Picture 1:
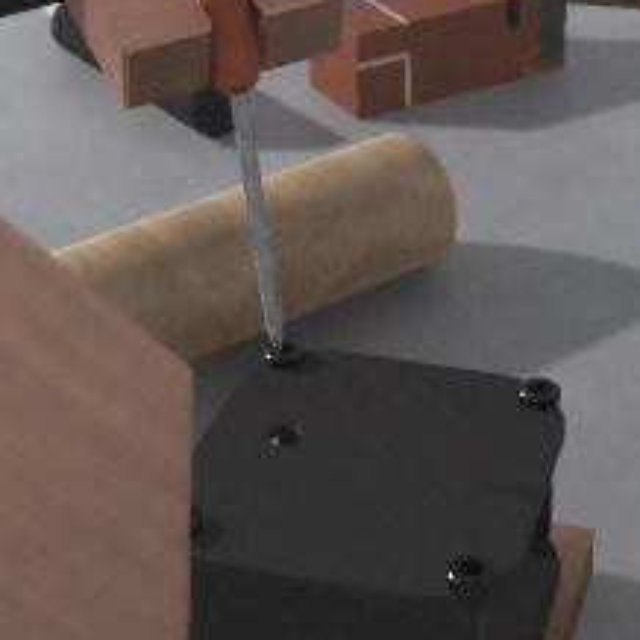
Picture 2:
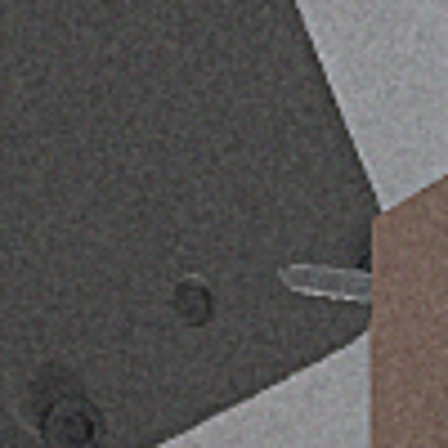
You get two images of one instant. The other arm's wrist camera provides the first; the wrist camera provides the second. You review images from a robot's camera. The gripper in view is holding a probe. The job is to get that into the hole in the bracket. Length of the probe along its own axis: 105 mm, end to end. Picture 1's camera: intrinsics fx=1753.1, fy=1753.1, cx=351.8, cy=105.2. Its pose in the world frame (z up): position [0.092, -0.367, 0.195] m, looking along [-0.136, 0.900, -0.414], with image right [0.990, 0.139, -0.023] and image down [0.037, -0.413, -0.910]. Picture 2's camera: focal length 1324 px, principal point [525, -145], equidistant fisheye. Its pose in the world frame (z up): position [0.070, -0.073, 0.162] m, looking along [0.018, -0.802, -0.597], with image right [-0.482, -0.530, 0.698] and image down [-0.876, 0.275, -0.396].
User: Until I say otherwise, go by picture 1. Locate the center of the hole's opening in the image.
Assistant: [283, 434]

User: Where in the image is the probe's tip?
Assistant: [279, 353]

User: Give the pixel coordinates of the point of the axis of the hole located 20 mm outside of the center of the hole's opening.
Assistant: [278, 322]

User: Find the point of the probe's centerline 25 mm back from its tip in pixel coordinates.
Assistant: [253, 191]

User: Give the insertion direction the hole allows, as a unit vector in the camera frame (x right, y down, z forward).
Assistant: [0.02, 0.91, 0.41]

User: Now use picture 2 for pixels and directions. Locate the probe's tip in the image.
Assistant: [277, 274]

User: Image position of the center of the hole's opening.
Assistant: [194, 300]

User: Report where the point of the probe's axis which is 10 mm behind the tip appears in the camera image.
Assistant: [329, 282]

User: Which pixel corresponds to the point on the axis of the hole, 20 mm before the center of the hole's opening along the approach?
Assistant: [301, 270]

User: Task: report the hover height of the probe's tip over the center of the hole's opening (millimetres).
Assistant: 15.1 mm

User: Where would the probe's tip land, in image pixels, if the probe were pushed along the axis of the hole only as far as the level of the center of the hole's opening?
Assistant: [199, 296]

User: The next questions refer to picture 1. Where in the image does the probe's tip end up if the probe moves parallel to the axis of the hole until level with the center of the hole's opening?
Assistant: [283, 437]

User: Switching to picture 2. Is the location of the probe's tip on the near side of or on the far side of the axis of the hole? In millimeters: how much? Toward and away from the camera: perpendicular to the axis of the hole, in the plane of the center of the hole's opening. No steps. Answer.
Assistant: far side, 0.7 mm

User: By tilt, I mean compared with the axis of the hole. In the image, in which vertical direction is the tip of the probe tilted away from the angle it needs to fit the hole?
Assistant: Up

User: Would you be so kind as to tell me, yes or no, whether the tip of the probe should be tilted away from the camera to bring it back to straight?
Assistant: No

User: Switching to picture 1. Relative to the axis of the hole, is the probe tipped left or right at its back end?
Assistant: left

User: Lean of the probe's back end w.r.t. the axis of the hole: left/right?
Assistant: left
